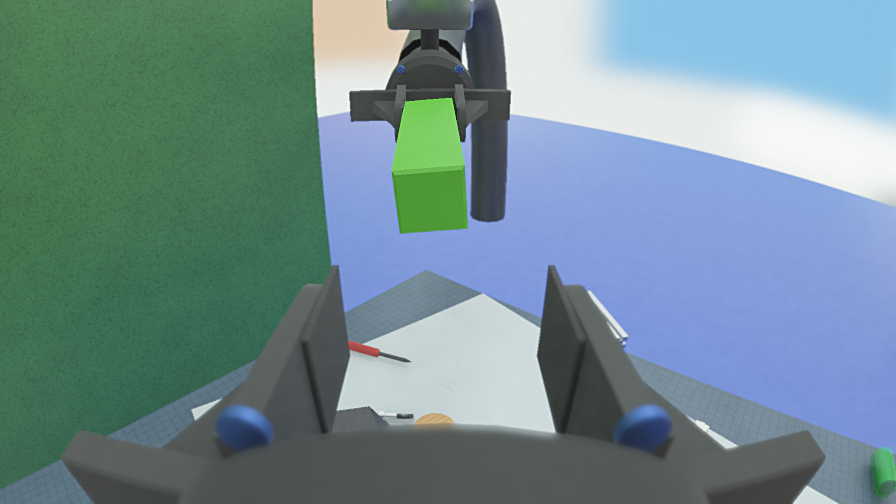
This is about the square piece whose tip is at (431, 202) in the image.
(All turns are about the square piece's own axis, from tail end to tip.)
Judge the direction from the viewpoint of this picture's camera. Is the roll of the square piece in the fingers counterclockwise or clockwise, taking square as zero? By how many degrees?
counterclockwise, 4°
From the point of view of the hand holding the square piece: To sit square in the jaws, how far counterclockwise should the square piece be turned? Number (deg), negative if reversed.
4
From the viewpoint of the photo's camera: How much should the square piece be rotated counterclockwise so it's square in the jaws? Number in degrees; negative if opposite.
-4
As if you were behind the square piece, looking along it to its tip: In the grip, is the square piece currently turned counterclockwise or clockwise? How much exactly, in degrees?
clockwise, 4°
